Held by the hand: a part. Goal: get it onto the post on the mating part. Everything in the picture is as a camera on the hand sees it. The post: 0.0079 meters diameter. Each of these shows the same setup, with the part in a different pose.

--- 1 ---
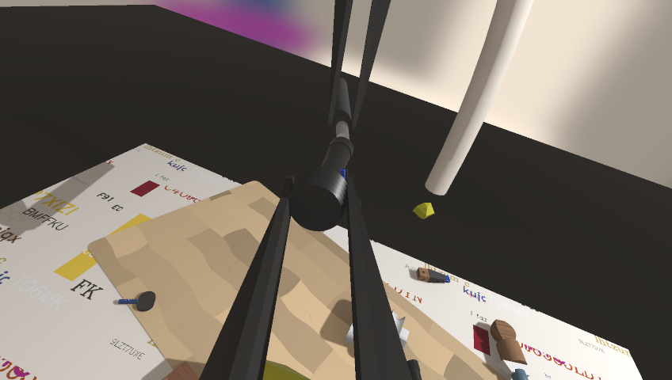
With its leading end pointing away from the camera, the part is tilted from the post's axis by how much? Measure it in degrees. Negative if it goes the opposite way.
+5
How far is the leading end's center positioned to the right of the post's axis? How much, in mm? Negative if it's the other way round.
-1.1
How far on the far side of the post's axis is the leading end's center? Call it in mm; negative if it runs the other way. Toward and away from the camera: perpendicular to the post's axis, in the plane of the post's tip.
-3.4
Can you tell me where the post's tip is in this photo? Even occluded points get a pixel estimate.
(342, 139)
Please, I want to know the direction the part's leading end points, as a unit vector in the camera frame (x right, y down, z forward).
[0.17, -0.47, 0.86]

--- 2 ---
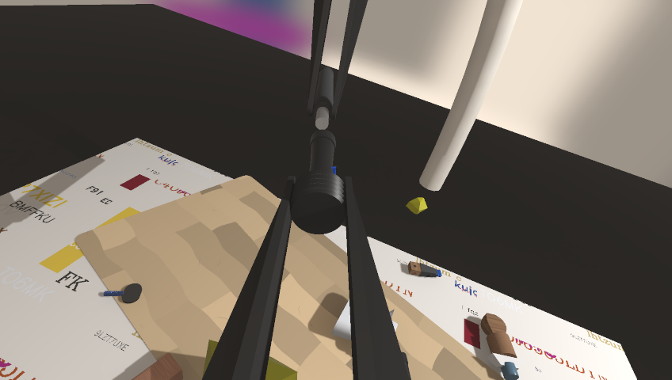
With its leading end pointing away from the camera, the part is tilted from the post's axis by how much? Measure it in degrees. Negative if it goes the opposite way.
-1
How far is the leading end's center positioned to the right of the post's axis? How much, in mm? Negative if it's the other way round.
+1.5
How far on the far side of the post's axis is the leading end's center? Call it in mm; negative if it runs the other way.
+1.1
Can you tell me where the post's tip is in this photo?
(321, 123)
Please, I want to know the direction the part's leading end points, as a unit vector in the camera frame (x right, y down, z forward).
[-0.01, -0.57, 0.82]

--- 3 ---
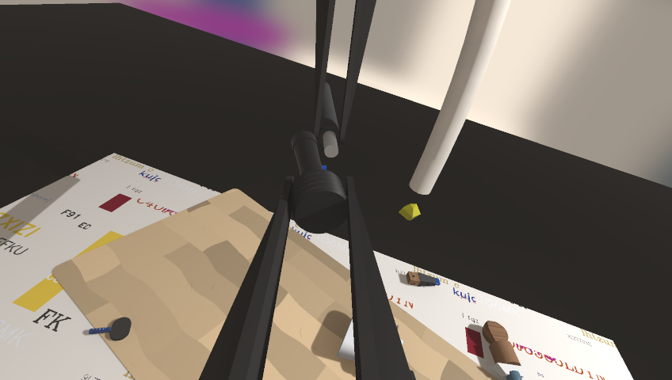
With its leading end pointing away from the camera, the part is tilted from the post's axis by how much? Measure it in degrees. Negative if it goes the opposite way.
-1
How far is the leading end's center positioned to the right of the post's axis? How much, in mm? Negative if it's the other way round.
-14.8
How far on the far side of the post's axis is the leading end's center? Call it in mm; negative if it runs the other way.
-7.2
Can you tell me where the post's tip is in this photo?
(331, 151)
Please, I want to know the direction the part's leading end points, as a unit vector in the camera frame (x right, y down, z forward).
[-0.19, -0.55, 0.81]

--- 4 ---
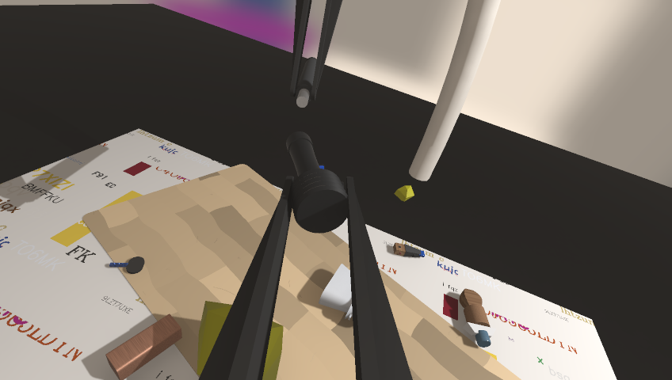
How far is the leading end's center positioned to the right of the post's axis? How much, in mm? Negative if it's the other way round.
+3.8
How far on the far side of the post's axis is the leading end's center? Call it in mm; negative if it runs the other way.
+2.8
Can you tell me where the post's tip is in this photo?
(302, 102)
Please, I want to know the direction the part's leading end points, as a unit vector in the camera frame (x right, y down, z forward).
[-0.25, -0.54, 0.81]

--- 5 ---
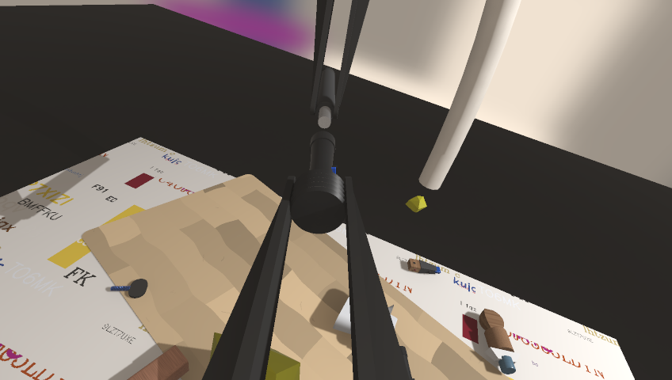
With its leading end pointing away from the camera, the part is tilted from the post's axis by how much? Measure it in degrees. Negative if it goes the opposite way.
0
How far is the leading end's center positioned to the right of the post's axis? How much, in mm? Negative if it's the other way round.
0.0
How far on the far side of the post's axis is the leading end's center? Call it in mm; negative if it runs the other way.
0.0
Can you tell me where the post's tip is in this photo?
(324, 122)
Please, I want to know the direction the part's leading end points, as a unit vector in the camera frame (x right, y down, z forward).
[-0.01, -0.55, 0.84]

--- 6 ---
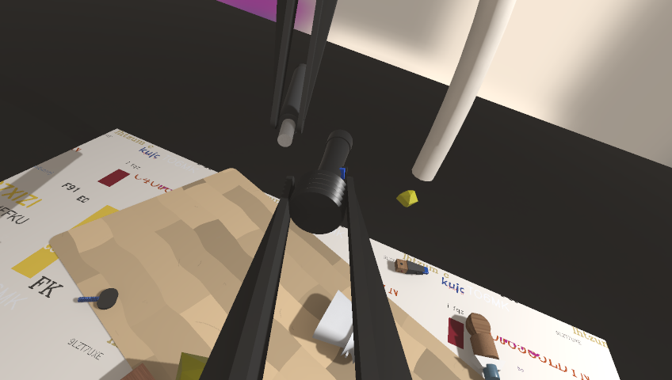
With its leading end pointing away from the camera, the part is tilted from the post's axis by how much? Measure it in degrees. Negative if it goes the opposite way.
+1
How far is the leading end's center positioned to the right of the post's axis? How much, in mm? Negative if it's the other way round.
+30.1
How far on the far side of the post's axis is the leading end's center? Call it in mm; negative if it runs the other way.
-5.2
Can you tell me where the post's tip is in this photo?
(284, 140)
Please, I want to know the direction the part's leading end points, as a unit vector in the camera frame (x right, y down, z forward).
[0.16, -0.56, 0.81]

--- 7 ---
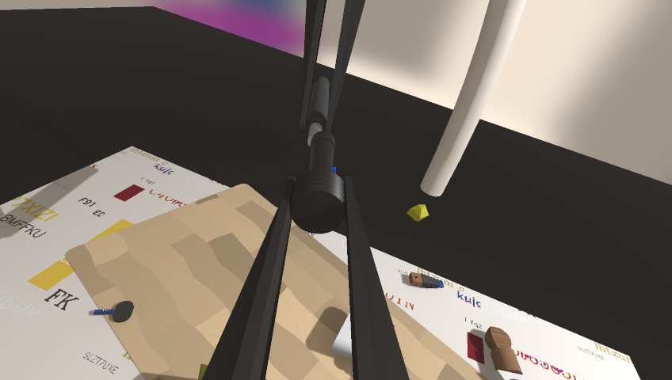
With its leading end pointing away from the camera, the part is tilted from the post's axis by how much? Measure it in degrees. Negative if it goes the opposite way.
0
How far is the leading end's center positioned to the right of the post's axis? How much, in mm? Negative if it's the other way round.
+4.6
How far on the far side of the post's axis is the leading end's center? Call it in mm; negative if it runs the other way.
-2.9
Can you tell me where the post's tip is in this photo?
(314, 142)
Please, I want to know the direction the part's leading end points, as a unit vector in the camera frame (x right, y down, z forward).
[-0.01, -0.55, 0.84]

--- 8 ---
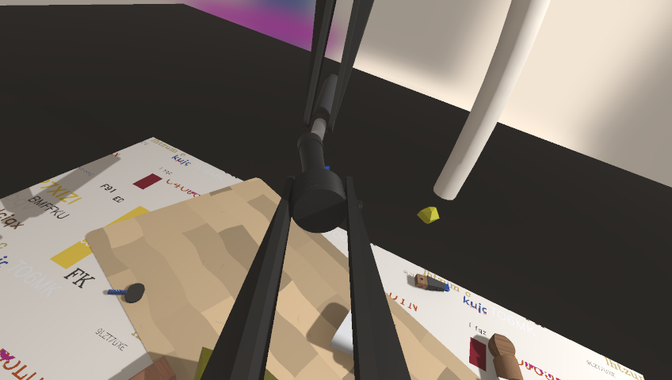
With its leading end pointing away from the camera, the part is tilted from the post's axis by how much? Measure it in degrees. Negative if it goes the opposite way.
+4
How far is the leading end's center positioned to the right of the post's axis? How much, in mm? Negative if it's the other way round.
-2.4
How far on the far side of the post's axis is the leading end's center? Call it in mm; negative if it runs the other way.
-0.4
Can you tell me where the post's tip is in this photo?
(316, 136)
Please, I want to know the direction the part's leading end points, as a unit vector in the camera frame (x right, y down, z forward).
[-0.13, -0.53, 0.84]
